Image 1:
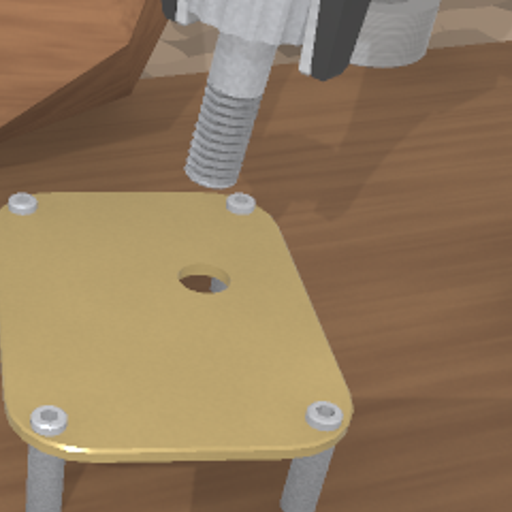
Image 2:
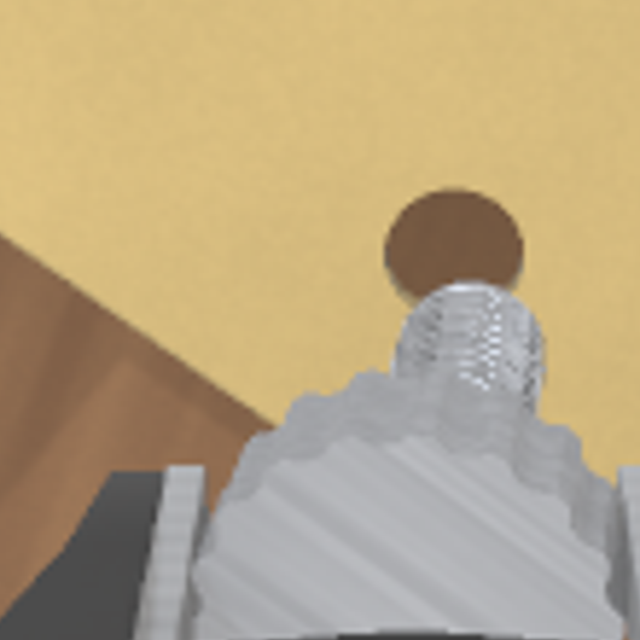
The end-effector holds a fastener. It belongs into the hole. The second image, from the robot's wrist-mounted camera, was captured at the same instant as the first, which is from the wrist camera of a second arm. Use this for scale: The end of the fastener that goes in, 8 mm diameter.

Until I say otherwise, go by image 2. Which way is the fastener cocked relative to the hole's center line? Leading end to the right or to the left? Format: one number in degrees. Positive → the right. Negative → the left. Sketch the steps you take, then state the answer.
Leading end at (473, 347)
20 mm back along its center line: (430, 525)
If it were straight, that would be at (470, 509)
The difference has a component of 39.7 px to the left
At about 21.49 px/mm, that's 39.7 / 21.49 = 1.8 mm
Its back end leans asin(1.8 / 20) = 5° that way, so its leading end points to the right
Answer: 5
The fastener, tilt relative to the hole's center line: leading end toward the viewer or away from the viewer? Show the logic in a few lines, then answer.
If it were straight, the fastener would be seen about 22° from end-on
It's seen about 25° from end-on
Its back end leans 25 - 22 = 3° away from the viewer, so its leading end points toward the viewer
Answer: Toward
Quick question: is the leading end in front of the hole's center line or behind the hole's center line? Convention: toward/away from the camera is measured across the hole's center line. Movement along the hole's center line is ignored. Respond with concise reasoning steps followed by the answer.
Image 2: leading end at (473, 347), hole at (454, 256)
Image 1: leading end at (210, 174), hole at (204, 278)
Let g be the gap along the axis, d the offset away from image 2's camera, and s the offset to the right in image 2
s ≈ 1.2 mm
In image 2 it looks 4.8 mm out along the axis: 0.34 g + 0.94 d - 0.01 s = 4.8
In image 1 it looks 14.4 mm out along the axis: 0.85 g + 0.42 d + 0.33 s = 14.4
Solving: g = 17.0 mm, d = -1.0 mm
Answer: In front
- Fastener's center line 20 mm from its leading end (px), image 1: (249, 36)
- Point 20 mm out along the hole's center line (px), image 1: (225, 156)
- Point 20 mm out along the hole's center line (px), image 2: (449, 388)
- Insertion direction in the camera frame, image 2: [0.03, -0.44, 0.90]
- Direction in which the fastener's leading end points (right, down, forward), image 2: [0.12, -0.48, 0.87]
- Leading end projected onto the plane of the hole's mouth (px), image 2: (475, 238)
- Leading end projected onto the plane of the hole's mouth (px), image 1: (193, 277)
